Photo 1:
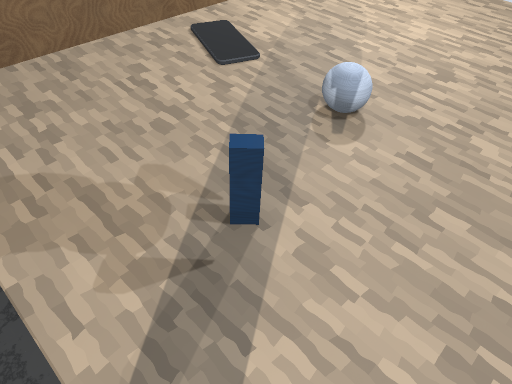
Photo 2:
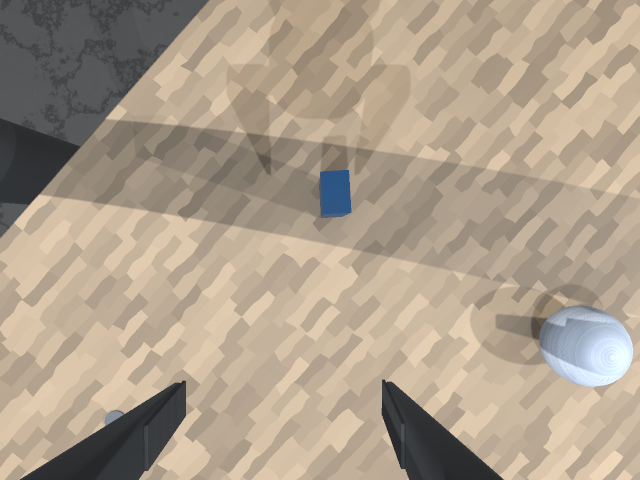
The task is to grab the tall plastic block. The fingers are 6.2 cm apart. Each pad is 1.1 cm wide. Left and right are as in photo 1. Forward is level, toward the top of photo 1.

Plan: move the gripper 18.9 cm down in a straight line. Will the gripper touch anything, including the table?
No
